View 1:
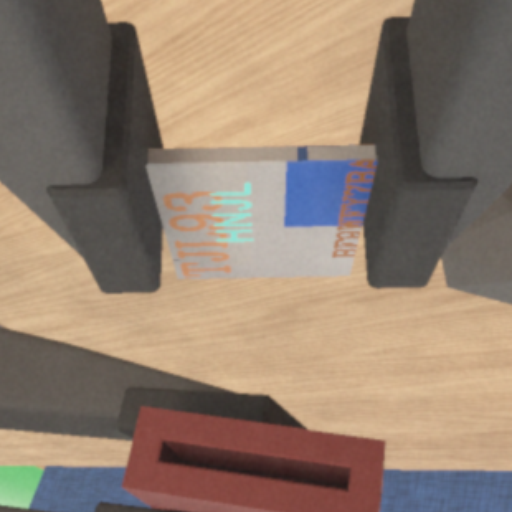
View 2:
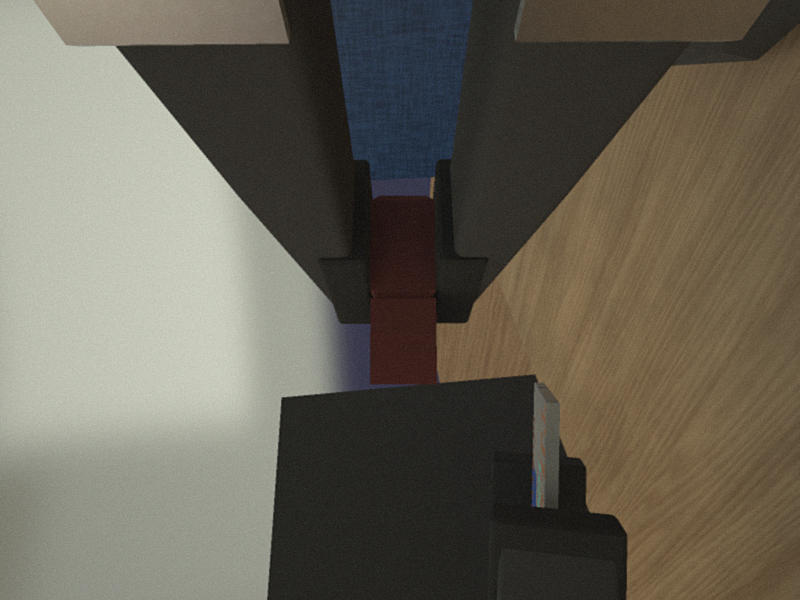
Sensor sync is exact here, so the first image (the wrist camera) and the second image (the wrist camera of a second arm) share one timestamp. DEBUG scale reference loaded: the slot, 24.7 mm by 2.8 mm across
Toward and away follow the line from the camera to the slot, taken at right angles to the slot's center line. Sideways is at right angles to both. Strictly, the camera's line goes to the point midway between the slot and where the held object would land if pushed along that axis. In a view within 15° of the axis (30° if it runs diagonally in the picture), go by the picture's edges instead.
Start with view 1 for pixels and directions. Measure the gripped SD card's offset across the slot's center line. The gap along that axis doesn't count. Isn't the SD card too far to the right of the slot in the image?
Yes

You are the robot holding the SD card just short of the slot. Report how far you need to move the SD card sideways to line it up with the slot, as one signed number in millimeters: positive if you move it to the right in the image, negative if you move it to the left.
-10.6 mm

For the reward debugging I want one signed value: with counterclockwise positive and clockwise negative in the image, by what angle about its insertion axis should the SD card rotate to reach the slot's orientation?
-11°

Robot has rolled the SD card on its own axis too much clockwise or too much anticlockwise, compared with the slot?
anticlockwise

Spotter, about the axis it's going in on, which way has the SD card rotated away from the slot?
Counterclockwise

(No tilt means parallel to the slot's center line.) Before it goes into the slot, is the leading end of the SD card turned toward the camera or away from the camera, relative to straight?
away

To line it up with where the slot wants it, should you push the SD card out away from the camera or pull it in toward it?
Pull in

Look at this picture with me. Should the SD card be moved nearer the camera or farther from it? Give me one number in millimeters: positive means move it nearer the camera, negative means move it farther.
+24.2 mm

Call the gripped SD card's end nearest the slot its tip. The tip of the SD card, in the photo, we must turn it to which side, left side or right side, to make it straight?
right

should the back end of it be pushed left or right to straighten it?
left

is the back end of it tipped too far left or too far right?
right
